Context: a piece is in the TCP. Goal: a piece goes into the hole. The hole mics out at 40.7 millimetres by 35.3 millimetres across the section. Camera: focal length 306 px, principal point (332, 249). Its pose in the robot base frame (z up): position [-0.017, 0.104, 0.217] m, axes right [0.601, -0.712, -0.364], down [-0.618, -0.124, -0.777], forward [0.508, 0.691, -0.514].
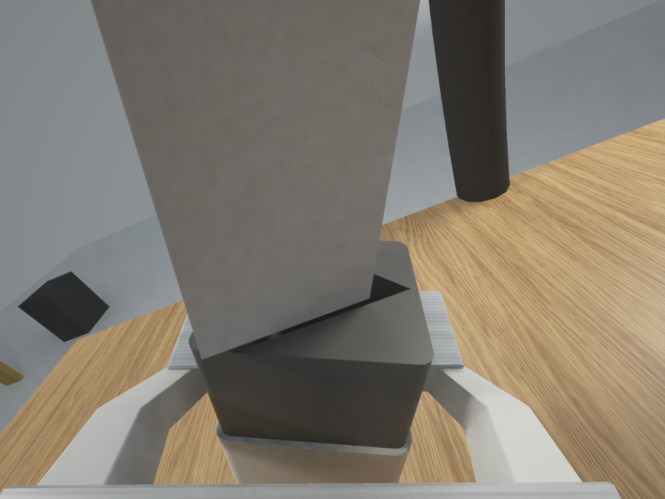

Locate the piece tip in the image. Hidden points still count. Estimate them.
(277, 296)
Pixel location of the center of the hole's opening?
(318, 283)
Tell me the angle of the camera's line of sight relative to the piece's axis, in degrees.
46
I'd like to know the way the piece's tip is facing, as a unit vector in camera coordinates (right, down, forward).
[-0.06, 0.82, 0.57]
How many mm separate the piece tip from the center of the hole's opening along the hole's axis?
0.9 mm
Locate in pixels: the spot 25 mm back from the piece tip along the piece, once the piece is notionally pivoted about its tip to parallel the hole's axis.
(266, 201)
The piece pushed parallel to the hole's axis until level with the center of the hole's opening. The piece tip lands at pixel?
(278, 299)
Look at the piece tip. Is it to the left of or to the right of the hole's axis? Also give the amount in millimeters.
10.3 mm left
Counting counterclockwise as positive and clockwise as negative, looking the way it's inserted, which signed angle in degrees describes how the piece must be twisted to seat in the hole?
-2°
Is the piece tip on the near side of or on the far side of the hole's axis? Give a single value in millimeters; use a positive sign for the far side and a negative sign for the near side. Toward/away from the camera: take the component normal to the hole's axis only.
-4.6
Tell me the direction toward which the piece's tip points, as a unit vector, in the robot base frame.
[-0.25, 0.33, -0.91]
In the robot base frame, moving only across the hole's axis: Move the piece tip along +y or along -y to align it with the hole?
-y
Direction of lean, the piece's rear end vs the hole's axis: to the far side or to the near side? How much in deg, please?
1 deg to the near side
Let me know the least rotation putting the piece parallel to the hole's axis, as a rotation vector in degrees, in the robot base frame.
[-2, -1, 0]
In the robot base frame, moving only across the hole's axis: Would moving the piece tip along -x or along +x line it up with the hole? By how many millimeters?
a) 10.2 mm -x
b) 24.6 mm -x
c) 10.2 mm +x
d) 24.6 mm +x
c
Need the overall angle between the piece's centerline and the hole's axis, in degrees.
2
